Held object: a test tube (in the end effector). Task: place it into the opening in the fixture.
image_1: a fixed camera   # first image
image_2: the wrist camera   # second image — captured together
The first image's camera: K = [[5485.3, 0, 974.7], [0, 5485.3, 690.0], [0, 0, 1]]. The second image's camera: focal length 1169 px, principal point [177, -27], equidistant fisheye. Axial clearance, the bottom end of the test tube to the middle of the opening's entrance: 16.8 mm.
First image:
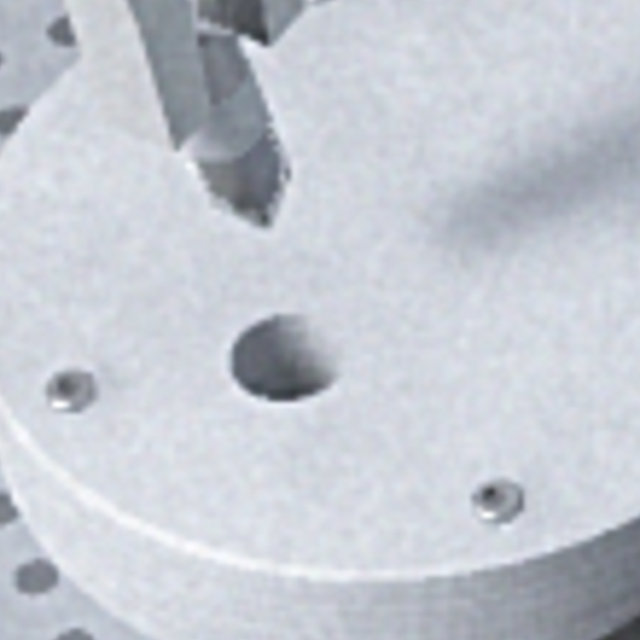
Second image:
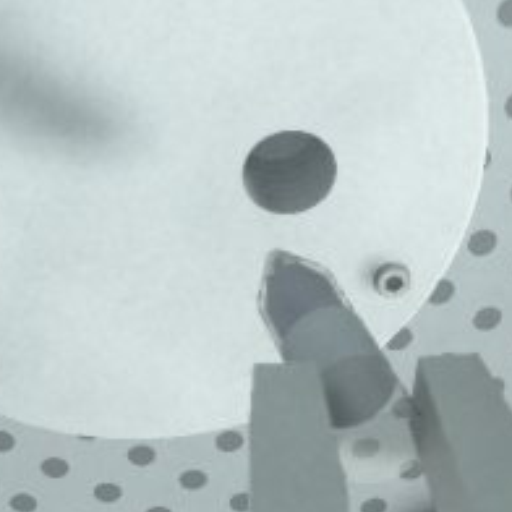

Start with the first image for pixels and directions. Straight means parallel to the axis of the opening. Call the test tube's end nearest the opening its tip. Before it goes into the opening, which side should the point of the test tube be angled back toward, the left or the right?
It should be angled back toward the left.

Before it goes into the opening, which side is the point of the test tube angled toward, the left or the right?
It's angled toward the right.

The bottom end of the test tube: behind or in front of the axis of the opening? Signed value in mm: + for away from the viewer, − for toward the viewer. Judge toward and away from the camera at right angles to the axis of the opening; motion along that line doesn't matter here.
5

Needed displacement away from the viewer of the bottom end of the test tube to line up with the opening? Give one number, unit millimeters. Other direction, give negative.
-5

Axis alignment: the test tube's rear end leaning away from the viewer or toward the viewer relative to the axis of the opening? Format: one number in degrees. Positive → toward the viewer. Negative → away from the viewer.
8

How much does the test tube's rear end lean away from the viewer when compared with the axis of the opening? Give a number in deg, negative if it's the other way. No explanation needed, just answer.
-8
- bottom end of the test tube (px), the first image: [264, 221]
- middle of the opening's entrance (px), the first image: [288, 356]
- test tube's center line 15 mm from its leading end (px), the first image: [231, 143]
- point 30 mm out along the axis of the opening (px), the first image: [255, 170]
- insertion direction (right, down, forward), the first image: [0.02, 0.62, 0.78]
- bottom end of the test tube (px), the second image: [274, 257]
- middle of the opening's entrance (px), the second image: [289, 173]
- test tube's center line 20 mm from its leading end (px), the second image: [326, 347]
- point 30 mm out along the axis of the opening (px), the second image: [320, 290]
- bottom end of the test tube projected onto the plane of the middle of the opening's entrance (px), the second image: [261, 194]
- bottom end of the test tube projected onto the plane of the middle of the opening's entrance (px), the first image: [282, 324]

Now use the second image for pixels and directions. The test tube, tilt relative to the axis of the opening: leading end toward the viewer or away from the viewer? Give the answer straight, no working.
toward

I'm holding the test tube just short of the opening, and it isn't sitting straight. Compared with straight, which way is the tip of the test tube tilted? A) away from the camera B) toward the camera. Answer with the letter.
B
